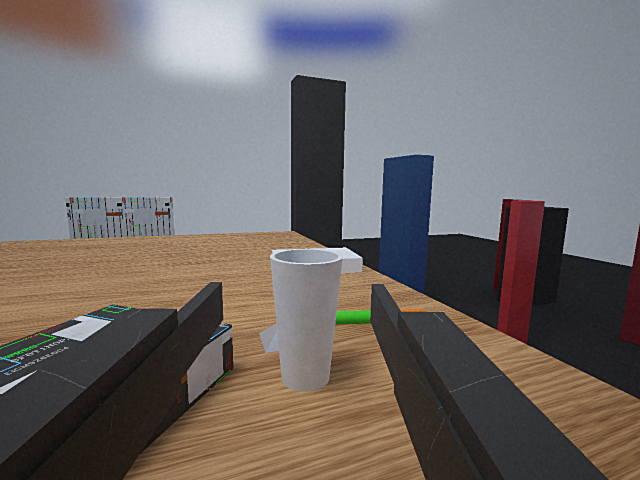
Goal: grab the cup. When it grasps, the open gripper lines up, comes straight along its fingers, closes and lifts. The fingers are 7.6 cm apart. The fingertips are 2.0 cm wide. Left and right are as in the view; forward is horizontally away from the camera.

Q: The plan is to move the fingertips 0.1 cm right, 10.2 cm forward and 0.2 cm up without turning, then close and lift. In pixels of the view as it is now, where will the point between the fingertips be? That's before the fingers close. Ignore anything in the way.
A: (307, 255)

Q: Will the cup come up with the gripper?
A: Yes
